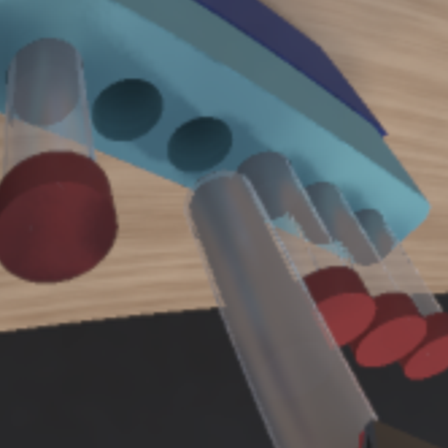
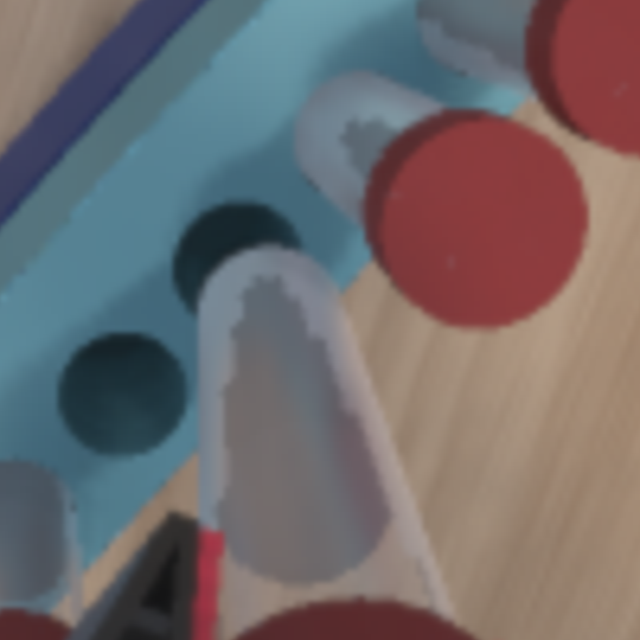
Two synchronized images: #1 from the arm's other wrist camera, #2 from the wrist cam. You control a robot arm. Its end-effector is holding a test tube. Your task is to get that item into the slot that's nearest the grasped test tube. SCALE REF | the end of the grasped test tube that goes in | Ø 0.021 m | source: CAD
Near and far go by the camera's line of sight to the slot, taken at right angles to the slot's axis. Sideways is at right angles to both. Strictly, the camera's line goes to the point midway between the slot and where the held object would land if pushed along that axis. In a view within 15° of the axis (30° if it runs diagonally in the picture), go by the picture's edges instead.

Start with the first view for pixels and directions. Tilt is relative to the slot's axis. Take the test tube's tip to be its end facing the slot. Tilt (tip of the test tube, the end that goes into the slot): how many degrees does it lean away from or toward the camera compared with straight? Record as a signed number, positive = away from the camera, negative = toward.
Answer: 6°
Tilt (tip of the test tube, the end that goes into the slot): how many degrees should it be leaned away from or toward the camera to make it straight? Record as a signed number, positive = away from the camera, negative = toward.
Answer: -6°
